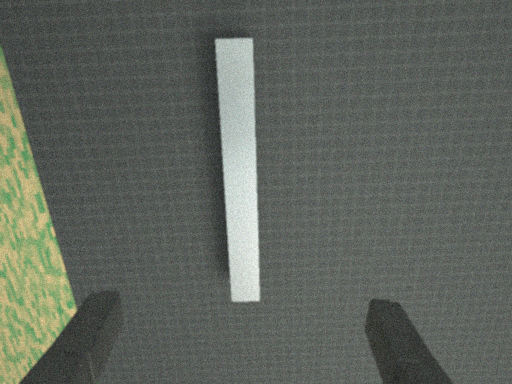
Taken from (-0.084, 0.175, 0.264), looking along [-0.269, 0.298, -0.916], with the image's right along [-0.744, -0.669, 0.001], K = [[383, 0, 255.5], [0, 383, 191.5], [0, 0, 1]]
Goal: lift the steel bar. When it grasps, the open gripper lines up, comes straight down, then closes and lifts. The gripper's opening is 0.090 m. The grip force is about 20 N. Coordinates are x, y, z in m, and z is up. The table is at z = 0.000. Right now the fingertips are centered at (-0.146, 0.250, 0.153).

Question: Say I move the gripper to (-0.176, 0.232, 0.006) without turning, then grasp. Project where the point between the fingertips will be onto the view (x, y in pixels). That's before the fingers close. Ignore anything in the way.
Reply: (297, 179)

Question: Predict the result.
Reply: A finger hits the steel bar on the way in.
